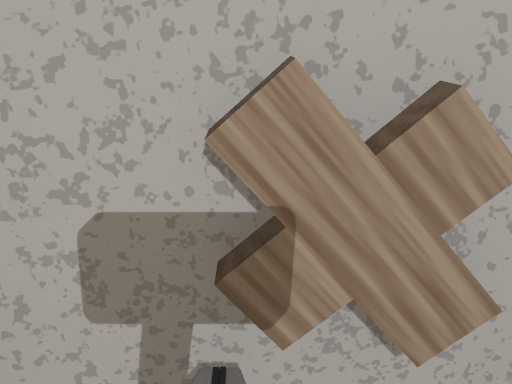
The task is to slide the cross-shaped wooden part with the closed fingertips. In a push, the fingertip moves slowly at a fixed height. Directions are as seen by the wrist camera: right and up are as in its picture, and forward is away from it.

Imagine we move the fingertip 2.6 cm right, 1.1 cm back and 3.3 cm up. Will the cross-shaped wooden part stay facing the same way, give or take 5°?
Yes.
